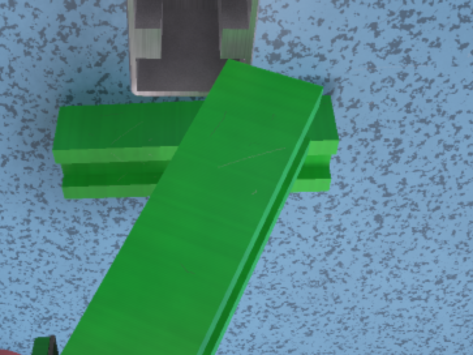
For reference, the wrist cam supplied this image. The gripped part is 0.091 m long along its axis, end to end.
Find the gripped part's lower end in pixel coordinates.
(269, 108)
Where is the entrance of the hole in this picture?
(191, 44)
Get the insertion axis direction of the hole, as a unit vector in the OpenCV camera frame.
[0.03, -0.82, 0.57]
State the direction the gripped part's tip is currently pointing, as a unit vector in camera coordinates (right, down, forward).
[0.43, -0.82, 0.38]
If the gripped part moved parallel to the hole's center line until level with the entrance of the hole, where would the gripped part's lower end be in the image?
(268, 91)
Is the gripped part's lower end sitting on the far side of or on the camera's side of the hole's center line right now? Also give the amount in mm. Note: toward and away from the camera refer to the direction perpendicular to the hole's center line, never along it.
15 mm to the far side
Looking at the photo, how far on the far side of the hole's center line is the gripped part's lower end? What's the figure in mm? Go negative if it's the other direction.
15
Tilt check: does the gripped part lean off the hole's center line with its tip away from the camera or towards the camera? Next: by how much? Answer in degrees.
6° towards
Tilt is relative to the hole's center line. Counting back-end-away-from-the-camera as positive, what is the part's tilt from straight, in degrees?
6 degrees
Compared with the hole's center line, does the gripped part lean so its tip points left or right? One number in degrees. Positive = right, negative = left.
25
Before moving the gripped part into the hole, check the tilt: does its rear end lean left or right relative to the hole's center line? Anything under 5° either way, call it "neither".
left
